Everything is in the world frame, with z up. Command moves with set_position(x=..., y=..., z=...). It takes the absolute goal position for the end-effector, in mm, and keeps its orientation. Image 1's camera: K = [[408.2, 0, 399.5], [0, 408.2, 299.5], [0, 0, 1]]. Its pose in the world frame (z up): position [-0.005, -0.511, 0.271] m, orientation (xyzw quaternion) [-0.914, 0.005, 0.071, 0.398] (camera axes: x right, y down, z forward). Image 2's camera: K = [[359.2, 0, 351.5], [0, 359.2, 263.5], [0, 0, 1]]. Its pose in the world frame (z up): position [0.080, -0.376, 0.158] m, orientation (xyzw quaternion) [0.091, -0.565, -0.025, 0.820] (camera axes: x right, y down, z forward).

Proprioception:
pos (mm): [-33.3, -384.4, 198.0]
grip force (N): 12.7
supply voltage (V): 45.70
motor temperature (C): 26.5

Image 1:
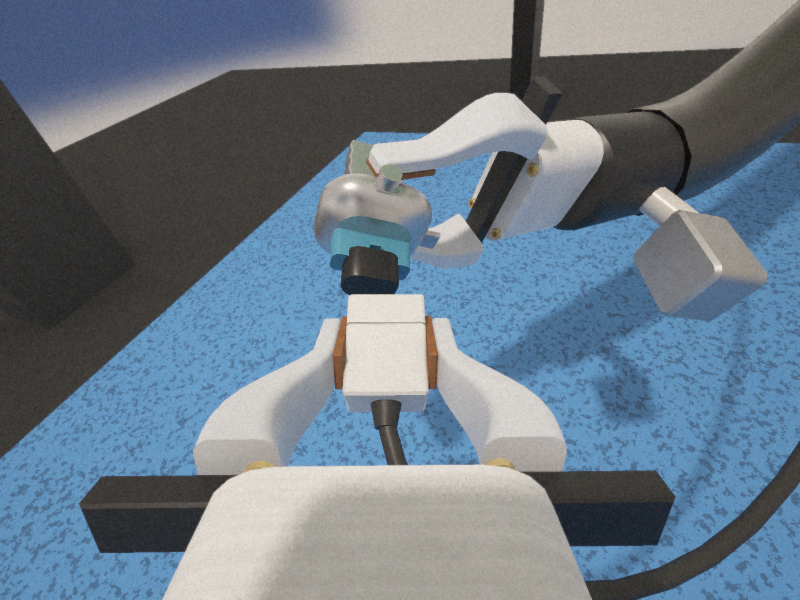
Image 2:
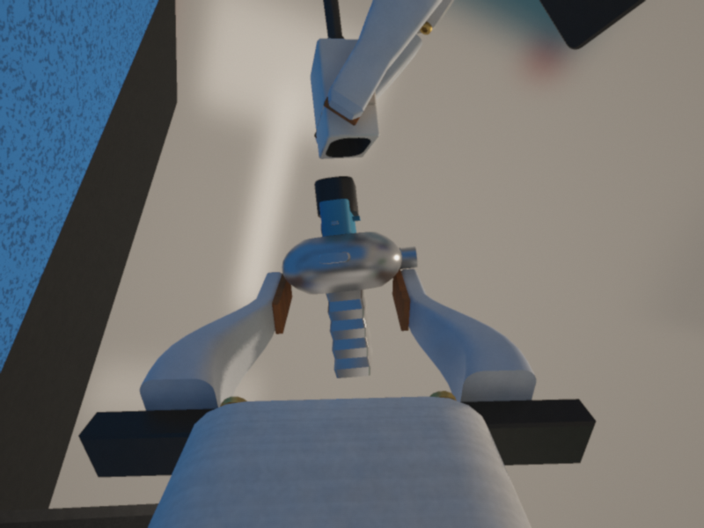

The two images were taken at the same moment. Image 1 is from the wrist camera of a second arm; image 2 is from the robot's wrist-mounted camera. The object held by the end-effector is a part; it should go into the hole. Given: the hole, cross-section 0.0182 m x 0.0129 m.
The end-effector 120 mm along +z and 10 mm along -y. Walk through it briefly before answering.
Now at [-33.3, -384.4, 198.0]
Move by [0.0, -10.0, 120.0]
x: -33.3 + 0.0 = -33.3
y: -384.4 - 10.0 = -394.4
z: 198.0 + 120.0 = 318.0
So: set_position(x=-33.3, y=-394.4, z=318.0)
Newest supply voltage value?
45.70 V
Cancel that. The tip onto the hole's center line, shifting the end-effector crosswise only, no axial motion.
set_position(x=-27.3, y=-385.2, z=201.0)
